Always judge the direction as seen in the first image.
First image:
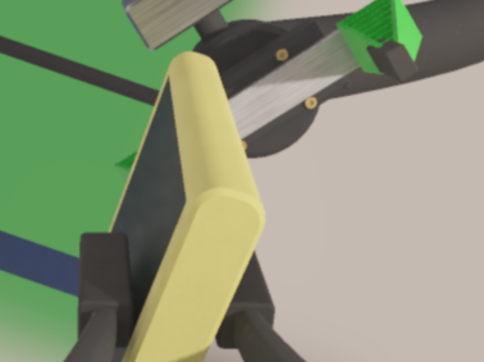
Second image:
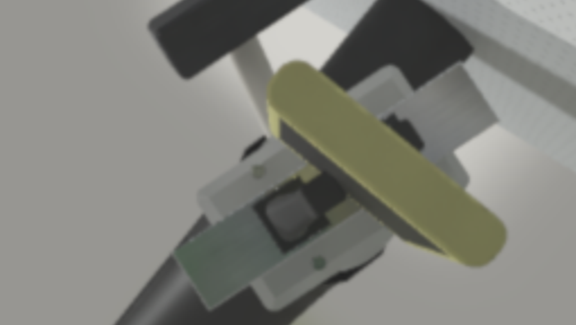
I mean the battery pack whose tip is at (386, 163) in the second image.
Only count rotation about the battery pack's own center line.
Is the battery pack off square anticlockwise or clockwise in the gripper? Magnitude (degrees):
17 degrees clockwise
